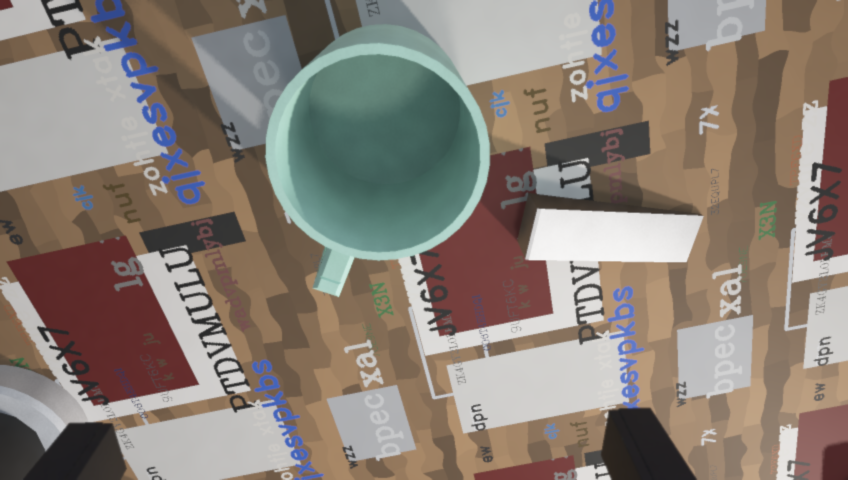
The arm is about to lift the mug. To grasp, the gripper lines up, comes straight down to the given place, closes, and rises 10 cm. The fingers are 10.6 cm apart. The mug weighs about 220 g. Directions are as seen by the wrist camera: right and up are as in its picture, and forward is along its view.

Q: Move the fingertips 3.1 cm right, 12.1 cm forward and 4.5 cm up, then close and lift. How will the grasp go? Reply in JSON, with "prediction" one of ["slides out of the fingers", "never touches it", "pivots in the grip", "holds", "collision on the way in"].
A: {"prediction": "collision on the way in"}
